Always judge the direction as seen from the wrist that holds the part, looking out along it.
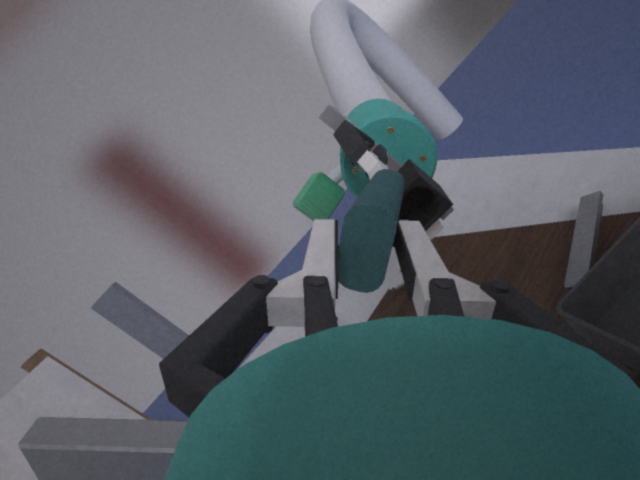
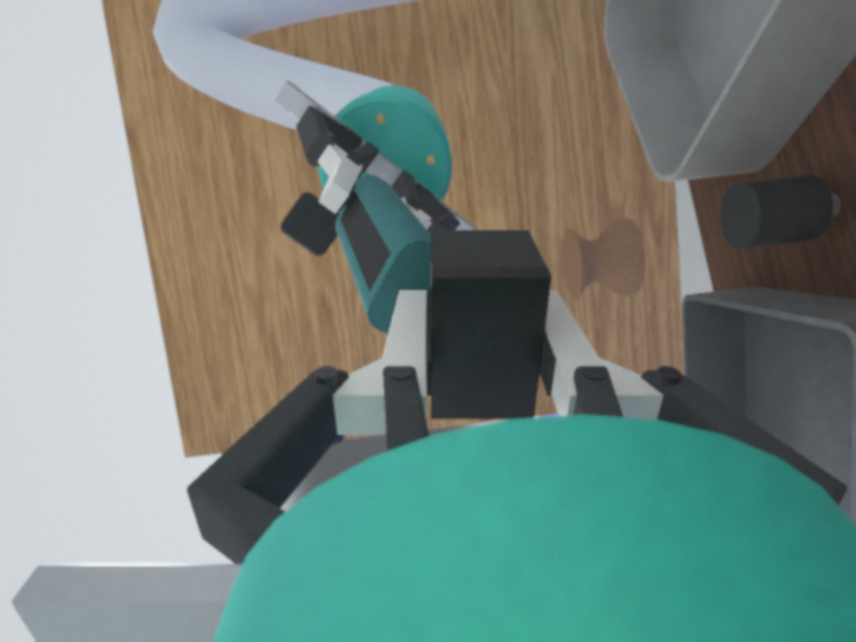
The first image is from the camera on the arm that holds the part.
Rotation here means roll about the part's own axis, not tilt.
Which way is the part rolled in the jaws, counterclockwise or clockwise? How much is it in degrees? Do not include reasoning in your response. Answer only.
Clockwise, 9 degrees
